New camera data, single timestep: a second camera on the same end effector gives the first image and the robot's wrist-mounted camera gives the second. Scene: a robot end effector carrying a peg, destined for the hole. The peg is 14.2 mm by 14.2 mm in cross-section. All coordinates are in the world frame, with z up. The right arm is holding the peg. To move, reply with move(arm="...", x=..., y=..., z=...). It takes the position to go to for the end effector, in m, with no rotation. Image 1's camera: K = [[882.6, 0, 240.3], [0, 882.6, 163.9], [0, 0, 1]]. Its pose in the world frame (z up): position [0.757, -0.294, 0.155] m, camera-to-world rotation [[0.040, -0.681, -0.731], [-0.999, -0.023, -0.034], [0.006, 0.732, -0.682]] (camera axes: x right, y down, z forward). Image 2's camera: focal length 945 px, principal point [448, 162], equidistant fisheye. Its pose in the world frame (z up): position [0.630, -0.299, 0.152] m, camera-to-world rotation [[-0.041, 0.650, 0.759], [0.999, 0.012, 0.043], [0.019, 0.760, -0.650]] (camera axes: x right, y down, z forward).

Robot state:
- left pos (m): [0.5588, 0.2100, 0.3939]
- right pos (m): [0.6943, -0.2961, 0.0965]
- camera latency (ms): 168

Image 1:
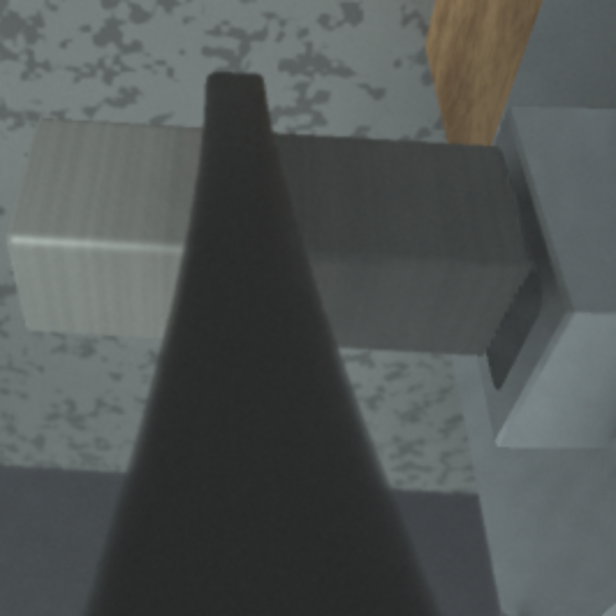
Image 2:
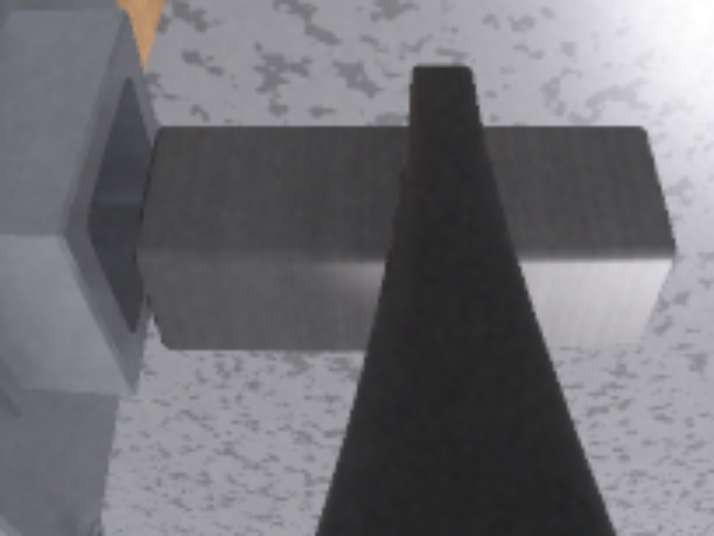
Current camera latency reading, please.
168 ms
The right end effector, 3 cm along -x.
move(arm="right", x=0.6643, y=-0.2961, z=0.0965)
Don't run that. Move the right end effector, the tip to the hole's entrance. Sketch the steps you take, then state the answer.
Now at [0.6943, -0.2961, 0.0965]
Move by [-0.0042, -0.0017, -0.0002]
x: 0.6943 - 0.0042 = 0.6901
y: -0.2961 - 0.0017 = -0.2978
z: 0.0965 - 0.0002 = 0.0963
Final answer: move(arm="right", x=0.6901, y=-0.2978, z=0.0963)
